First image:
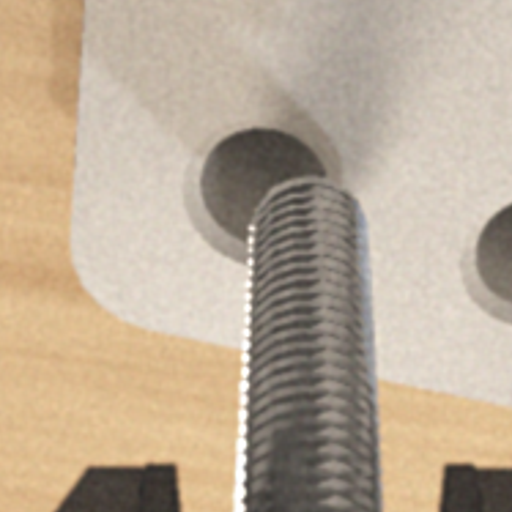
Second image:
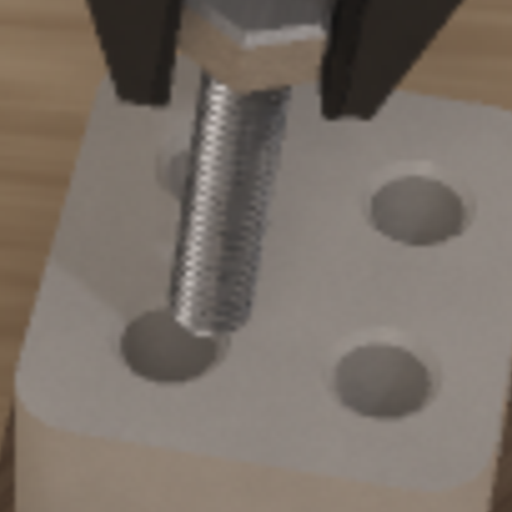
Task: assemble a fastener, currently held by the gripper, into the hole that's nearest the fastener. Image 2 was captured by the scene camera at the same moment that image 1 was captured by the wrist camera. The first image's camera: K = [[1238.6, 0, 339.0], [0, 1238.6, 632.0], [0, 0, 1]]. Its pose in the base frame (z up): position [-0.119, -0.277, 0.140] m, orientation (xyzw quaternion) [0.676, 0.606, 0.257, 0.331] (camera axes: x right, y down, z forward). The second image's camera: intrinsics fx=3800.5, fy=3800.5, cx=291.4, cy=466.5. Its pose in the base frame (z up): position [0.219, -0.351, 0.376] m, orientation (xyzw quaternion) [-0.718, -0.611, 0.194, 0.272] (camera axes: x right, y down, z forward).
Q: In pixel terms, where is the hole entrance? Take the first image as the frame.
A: (263, 198)
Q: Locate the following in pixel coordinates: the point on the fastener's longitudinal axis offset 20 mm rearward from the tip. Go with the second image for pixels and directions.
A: (228, 190)
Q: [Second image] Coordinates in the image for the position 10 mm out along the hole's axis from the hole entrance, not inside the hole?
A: (172, 280)
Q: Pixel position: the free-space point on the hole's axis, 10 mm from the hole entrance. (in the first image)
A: (251, 263)
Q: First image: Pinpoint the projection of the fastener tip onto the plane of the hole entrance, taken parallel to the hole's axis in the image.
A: (314, 195)
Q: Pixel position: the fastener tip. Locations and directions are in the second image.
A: (209, 306)
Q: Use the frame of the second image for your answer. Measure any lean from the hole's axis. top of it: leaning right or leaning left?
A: right
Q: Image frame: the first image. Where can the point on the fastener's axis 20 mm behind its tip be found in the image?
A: (310, 380)
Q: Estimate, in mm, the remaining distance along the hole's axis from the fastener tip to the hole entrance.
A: 5.0 mm
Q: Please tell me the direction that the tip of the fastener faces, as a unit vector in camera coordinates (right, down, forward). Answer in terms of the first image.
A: [-0.02, -0.77, 0.64]
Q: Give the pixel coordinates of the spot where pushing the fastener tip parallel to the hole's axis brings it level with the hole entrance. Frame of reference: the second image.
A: (207, 335)
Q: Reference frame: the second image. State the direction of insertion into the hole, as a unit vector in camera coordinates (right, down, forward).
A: [-0.05, 0.63, 0.78]
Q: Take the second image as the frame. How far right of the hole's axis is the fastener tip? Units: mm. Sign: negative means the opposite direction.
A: 4.4
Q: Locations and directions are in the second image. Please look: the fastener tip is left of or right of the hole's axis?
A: right
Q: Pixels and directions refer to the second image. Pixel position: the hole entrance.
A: (169, 337)
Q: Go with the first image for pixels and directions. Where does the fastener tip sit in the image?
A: (310, 227)
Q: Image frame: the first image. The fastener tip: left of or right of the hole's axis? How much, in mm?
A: 4.3 mm right
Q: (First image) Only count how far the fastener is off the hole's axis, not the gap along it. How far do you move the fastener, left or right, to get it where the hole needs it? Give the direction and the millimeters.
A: 4.3 mm left
